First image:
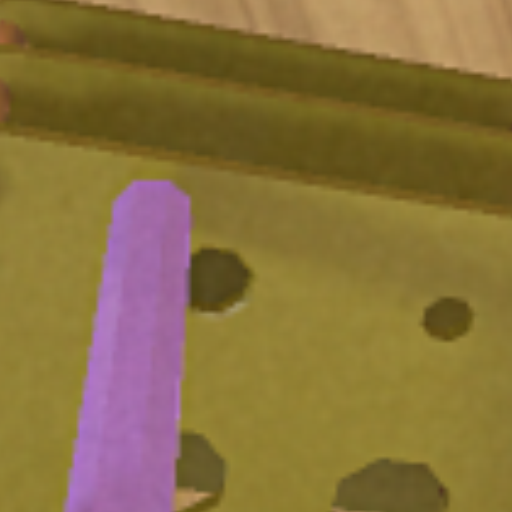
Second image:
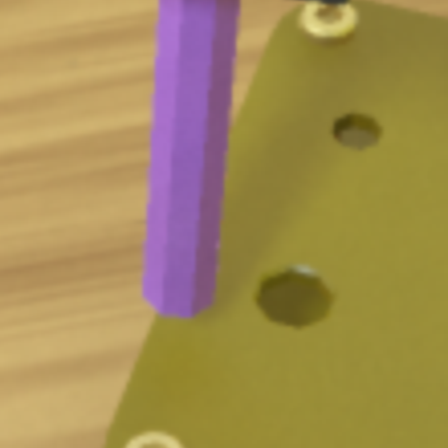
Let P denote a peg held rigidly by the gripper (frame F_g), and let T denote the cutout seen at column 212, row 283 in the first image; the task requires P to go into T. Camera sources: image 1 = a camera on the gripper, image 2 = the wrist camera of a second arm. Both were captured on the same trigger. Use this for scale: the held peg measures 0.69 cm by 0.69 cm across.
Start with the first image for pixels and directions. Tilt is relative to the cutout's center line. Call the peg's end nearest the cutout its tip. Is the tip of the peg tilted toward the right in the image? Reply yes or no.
yes
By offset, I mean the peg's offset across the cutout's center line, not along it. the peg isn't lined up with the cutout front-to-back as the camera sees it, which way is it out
forward, toward the camera
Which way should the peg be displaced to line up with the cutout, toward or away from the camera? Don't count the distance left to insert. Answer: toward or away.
away
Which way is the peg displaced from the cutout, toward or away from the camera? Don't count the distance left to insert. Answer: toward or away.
toward
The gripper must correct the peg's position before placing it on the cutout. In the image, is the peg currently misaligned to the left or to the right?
To the left
